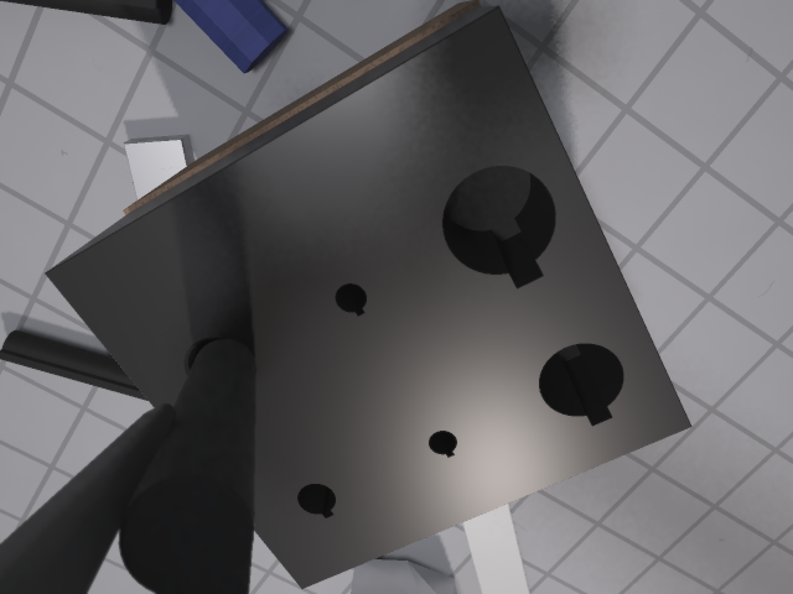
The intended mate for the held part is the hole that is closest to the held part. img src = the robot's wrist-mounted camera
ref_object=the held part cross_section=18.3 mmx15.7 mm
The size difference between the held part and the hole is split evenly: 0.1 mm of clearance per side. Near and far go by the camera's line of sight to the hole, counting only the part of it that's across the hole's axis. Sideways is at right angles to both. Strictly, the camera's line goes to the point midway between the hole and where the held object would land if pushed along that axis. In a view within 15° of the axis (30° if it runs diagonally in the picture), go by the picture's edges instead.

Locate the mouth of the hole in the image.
[217, 366]
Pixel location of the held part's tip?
[225, 368]
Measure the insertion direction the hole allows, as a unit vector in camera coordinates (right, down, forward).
[0.02, -0.39, 0.92]
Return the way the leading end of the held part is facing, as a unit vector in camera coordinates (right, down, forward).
[-0.20, -0.11, 0.97]
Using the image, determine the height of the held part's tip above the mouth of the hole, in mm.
3.7 mm
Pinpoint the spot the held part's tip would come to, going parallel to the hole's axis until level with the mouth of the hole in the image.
[228, 361]
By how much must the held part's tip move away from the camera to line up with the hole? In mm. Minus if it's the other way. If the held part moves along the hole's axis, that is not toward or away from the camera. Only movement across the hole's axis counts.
3.0
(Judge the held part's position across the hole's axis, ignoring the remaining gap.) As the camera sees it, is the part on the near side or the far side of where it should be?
the near side
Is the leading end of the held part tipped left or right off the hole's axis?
Left
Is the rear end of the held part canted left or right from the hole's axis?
Right
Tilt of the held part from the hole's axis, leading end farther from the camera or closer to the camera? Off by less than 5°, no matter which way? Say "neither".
Farther
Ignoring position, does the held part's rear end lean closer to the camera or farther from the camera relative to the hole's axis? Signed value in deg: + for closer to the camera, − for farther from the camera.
21
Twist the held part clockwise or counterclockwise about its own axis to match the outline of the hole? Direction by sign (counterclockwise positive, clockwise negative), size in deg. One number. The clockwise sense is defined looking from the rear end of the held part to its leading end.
0
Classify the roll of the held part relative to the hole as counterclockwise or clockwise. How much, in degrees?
0°
